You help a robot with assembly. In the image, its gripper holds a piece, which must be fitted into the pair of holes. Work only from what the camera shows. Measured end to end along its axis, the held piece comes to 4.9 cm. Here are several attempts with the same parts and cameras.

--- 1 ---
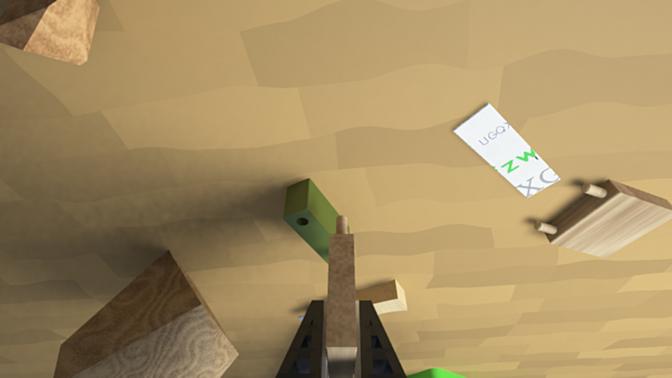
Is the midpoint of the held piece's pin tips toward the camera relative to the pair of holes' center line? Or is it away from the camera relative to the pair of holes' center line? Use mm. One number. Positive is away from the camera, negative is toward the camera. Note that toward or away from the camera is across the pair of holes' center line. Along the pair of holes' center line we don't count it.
-5.7
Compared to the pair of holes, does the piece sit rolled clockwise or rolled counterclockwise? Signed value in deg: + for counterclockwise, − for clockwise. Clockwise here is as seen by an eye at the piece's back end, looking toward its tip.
-27.5
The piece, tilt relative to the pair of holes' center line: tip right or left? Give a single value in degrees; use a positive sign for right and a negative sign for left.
+1.1
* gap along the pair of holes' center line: 3.5 mm

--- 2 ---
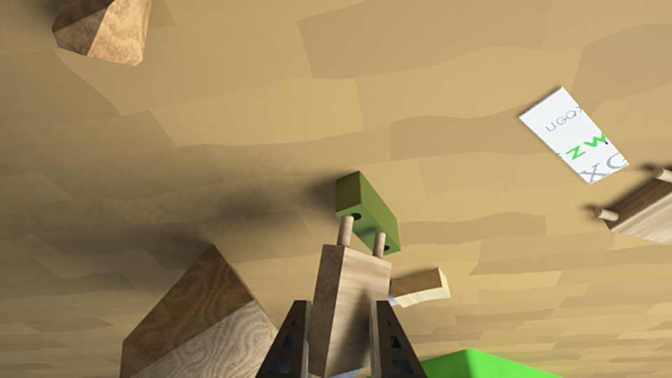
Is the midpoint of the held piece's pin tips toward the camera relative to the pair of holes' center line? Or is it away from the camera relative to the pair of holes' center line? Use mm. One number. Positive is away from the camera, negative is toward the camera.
-15.1
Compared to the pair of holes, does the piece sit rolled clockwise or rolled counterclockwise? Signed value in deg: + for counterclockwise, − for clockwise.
-1.3
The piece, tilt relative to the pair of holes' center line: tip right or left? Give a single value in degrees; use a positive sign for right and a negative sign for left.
+12.3
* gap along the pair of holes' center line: 6.2 mm

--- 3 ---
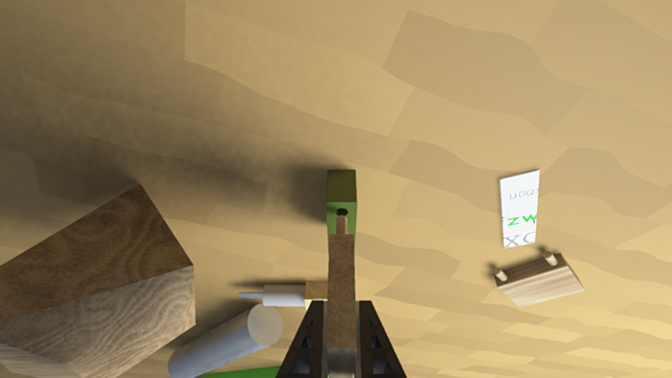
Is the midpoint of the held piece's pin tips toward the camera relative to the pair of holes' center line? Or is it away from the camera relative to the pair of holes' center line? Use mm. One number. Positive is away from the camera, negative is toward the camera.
0.0
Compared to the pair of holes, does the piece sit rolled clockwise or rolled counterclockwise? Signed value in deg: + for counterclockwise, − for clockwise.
0.0
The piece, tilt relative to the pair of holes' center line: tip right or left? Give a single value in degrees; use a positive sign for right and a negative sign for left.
0.0
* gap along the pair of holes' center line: 2.7 mm

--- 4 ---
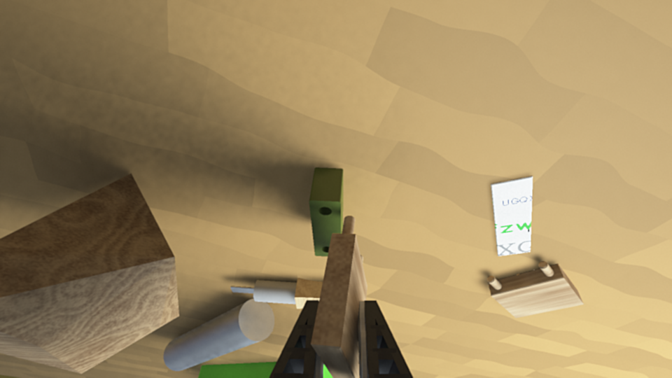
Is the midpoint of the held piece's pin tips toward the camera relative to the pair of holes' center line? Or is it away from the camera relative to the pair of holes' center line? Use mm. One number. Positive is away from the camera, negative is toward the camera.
+0.8
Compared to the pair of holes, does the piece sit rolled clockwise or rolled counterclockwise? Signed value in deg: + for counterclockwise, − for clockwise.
+9.4
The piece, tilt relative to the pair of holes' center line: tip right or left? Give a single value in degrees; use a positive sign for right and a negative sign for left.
+4.4
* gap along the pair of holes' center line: 1.6 mm

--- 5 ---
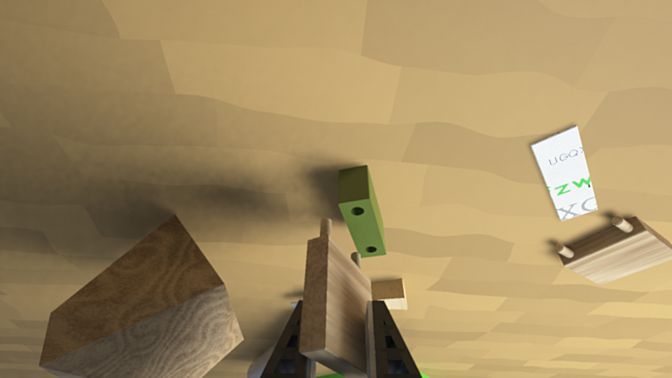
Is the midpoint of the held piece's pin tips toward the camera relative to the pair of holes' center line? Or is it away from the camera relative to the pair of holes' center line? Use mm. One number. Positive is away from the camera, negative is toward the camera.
+3.7
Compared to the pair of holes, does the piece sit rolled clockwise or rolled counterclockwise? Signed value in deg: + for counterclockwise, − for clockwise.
+11.9
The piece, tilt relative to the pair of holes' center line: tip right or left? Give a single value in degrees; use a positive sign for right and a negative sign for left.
-0.2
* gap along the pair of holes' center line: 0.2 mm

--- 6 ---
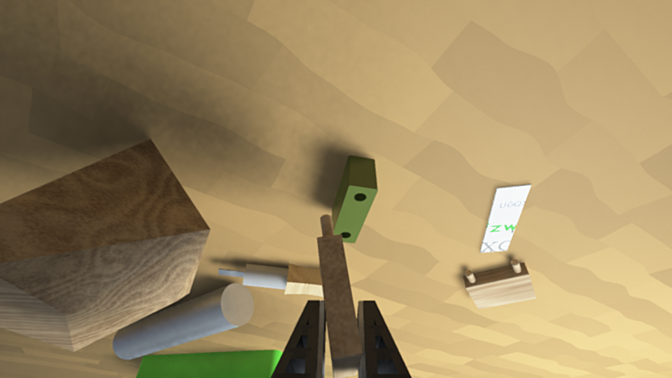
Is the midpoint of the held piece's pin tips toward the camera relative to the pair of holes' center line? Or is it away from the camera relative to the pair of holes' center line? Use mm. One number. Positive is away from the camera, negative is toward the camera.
-3.2
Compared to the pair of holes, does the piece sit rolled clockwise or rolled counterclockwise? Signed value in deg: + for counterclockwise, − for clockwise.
+12.0
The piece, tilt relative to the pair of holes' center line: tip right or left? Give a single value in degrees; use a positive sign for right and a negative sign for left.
-9.0
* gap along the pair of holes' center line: 11.2 mm

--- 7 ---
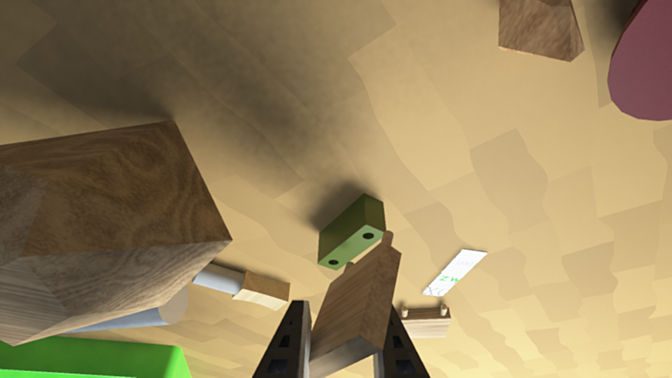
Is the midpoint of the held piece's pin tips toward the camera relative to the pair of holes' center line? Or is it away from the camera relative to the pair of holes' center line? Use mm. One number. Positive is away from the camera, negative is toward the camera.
-10.0
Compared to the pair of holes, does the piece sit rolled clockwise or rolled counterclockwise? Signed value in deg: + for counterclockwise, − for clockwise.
+3.1
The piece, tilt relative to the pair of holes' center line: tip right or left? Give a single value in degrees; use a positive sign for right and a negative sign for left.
+15.3
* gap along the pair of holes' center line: 6.4 mm

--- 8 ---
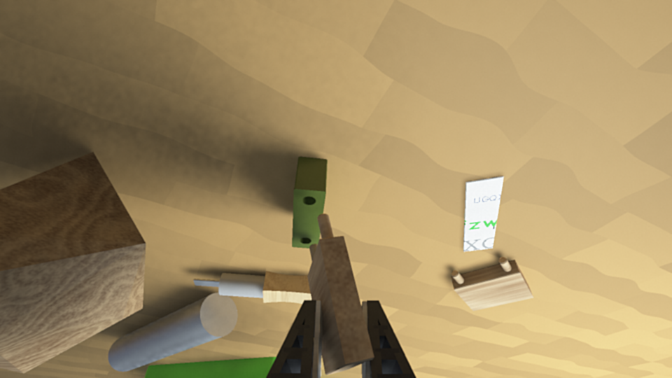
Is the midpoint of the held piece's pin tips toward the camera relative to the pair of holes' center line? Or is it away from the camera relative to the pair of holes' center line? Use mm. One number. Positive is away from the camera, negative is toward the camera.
-1.6
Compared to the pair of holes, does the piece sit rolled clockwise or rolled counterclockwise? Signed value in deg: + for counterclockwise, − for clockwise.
-2.2
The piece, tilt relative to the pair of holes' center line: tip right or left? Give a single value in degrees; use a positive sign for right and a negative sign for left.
-14.4
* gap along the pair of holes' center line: 5.4 mm
